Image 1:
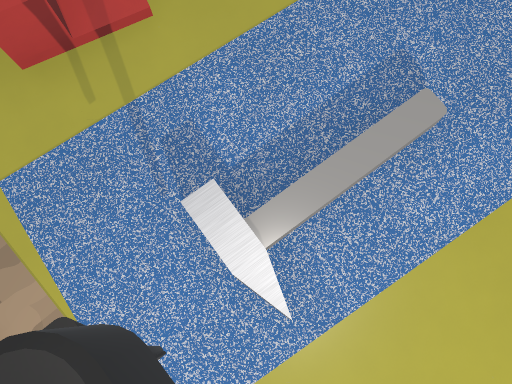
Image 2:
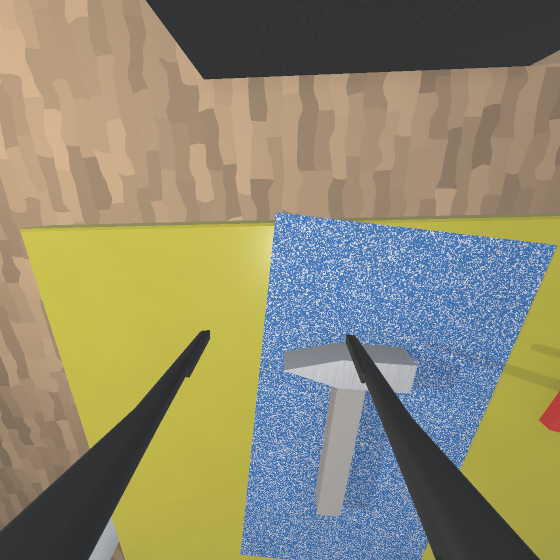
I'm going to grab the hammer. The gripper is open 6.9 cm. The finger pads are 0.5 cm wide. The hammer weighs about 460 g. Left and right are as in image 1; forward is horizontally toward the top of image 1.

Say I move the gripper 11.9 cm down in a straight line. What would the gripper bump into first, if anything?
The table
